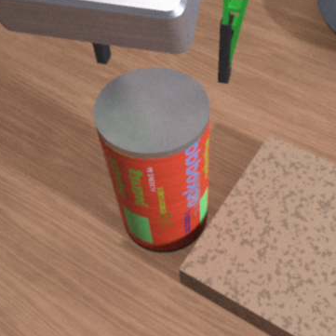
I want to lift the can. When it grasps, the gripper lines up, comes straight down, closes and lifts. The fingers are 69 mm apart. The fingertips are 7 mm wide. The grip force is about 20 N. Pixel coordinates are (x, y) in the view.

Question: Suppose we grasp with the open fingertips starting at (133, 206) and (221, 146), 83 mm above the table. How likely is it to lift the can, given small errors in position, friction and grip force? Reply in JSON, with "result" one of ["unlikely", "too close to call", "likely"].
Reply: {"result": "too close to call"}
